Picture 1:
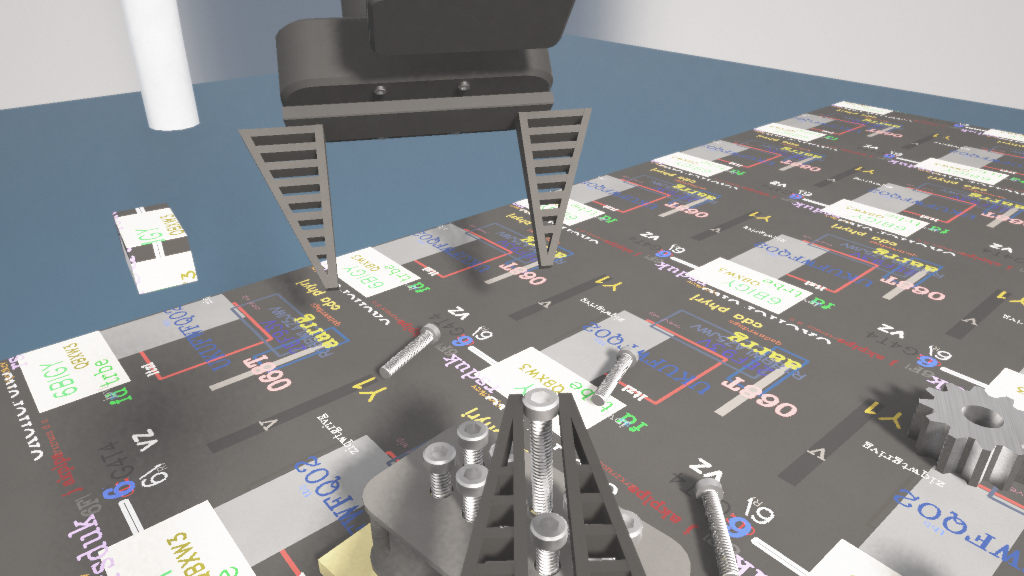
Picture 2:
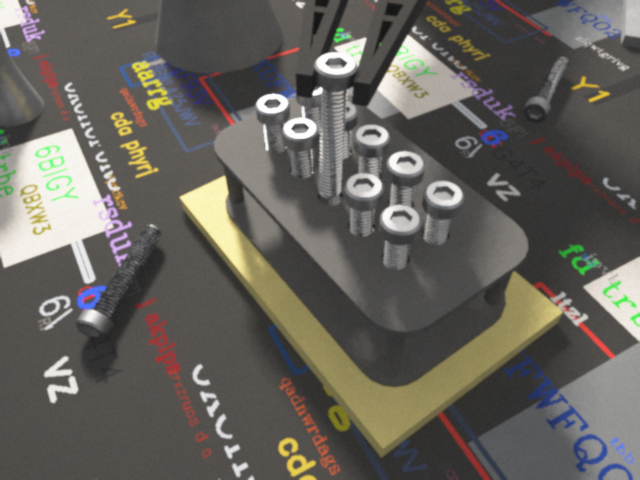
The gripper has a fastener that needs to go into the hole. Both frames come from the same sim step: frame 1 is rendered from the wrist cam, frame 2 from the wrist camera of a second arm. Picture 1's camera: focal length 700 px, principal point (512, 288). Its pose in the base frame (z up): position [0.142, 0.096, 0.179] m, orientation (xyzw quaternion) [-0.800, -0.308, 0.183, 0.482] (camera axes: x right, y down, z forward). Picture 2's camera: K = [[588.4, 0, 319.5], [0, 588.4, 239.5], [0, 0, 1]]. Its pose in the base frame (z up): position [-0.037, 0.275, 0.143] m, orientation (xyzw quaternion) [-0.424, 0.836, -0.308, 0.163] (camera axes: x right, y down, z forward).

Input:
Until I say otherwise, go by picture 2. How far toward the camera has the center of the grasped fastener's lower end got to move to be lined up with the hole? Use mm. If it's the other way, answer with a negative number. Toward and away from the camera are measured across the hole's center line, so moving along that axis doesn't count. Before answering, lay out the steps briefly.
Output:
Picture 2: tip at (329, 191), hole at (330, 196)
Picture 1: tip at (542, 507), hole at (540, 510)
Let g be the gap along the axis, d the offset away from picture 2's camera, and s the offset to the right in picture 2
s ≈ -0.3 mm
In picture 2 it looks 1.4 mm out along the axis: 0.71 g + 0.71 d = 1.4
In picture 1 it looks 0.7 mm out along the axis: 0.7 g - 0.69 d - 0.18 s = 0.7
Solving: g = 1.4 mm, d = 0.5 mm
Answer: +0.5
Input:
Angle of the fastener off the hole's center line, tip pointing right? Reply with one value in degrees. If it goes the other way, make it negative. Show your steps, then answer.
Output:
Tip at (329, 191)
30 mm back along its center line: (334, 96)
If it were straight, that would be at (329, 96)
The difference has a component of 5.0 px right
At about 4.4 px/mm, that's 5.0 / 4.4 = 1.1 mm
Its top leans asin(1.1 / 30) = 2° that way, so its tip points left
Answer: -2
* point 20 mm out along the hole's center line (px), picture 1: (542, 455)
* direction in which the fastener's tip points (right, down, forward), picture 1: [0.03, 0.88, 0.48]
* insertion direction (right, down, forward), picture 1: [0.00, 0.88, 0.47]
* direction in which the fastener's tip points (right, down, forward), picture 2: [-0.03, 0.66, 0.75]
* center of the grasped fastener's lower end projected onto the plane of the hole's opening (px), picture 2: (329, 195)
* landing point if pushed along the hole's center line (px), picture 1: (542, 511)
